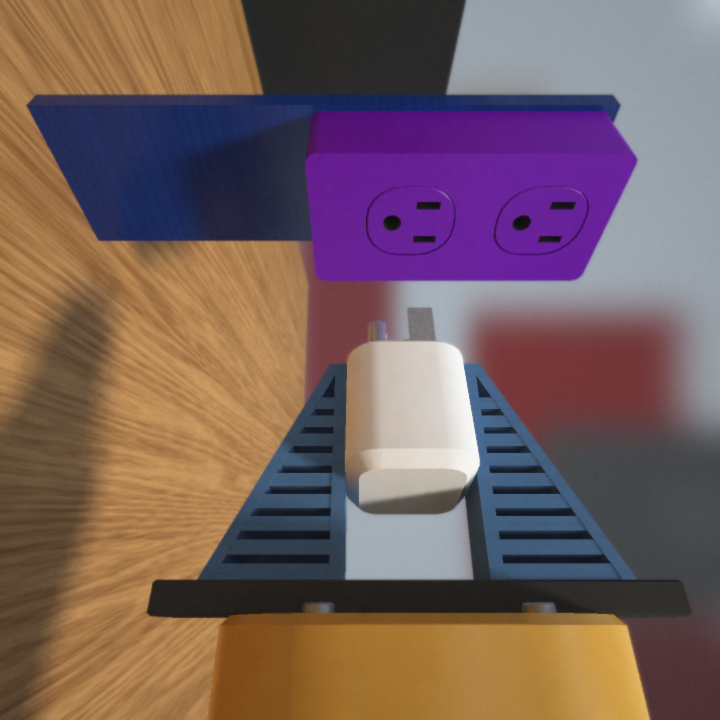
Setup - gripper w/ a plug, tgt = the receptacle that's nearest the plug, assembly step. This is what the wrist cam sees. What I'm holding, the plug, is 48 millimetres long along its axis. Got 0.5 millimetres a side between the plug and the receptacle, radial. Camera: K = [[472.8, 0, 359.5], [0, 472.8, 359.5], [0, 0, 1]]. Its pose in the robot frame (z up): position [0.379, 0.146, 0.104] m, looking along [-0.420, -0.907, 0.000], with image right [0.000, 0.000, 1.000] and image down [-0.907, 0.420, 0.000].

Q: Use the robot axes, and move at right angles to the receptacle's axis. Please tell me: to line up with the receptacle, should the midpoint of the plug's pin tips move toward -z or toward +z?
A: +z
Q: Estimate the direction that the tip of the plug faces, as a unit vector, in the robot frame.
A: [0.45, -0.89, 0.00]
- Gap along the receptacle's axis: 39.9 mm
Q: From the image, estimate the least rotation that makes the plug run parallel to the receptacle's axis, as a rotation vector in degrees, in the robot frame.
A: [0, 0, 0]
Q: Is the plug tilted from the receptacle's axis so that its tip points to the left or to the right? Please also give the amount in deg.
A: 0°
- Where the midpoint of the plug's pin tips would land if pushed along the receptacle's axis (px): x=392, y=234
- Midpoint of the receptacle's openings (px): x=410, y=223
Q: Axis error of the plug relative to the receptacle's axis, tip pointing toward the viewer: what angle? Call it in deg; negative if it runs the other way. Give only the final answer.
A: 0
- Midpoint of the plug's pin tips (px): x=398, y=324
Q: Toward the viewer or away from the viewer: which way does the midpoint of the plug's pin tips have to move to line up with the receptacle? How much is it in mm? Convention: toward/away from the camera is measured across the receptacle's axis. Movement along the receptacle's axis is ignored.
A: 3.7 mm toward
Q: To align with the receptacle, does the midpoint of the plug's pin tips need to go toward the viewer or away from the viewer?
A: Toward
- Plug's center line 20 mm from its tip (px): x=402, y=384
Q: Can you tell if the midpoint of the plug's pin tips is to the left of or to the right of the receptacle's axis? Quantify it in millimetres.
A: 6.1 mm left
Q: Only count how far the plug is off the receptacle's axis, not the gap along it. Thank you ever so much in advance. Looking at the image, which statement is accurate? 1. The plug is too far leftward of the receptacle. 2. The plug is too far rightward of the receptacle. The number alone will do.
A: 1
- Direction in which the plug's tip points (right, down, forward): [0.00, -0.79, 0.62]
